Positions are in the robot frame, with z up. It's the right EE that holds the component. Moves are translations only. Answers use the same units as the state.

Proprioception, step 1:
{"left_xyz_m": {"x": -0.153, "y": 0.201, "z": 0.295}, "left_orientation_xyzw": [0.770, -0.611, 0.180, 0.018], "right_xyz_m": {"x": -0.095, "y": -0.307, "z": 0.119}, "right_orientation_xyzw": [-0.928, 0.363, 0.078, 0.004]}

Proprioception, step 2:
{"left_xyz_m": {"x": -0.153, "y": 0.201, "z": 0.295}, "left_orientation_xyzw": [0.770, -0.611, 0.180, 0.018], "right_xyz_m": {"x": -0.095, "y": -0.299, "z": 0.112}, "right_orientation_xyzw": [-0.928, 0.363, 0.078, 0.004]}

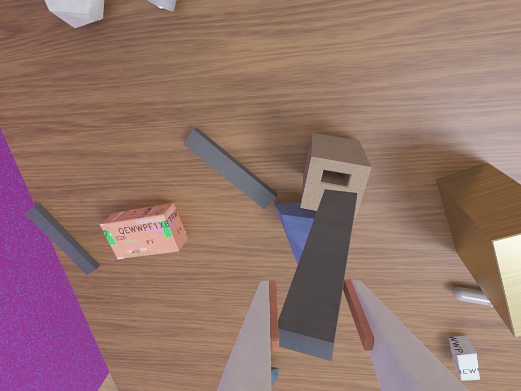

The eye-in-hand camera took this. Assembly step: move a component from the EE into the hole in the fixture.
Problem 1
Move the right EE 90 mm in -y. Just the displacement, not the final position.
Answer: {"x": 0.000, "y": -0.090, "z": 0.000}

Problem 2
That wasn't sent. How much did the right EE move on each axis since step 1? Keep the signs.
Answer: {"x": 0.000, "y": 0.008, "z": -0.007}
